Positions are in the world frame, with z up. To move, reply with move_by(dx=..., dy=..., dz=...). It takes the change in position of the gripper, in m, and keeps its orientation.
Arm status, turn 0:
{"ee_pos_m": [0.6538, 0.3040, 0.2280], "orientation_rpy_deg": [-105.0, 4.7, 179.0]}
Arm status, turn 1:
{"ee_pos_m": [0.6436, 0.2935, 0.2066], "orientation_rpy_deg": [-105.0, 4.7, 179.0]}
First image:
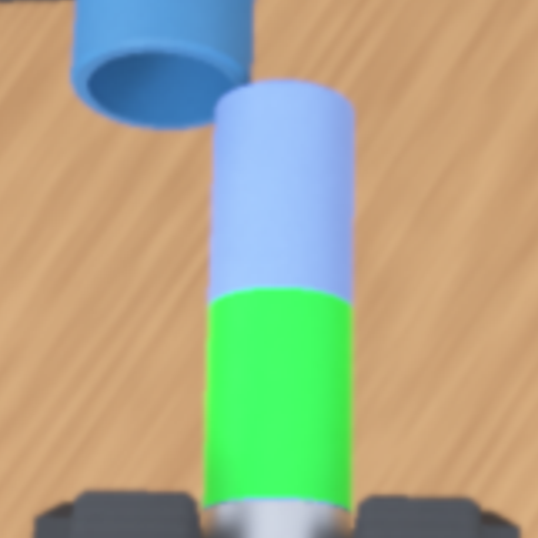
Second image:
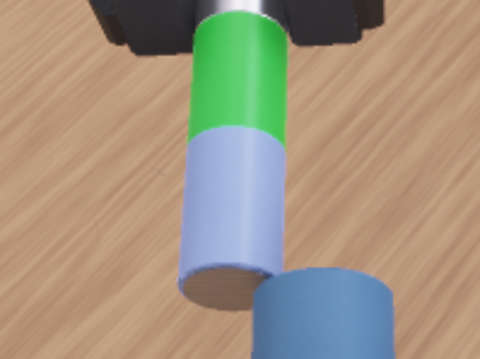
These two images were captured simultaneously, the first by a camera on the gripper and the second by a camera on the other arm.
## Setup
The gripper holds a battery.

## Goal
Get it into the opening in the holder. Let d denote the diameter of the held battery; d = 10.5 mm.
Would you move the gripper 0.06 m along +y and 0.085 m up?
move_by(dx=0.0000, dy=0.0600, dz=0.0850)
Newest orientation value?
[-105.0, 4.7, 179.0]
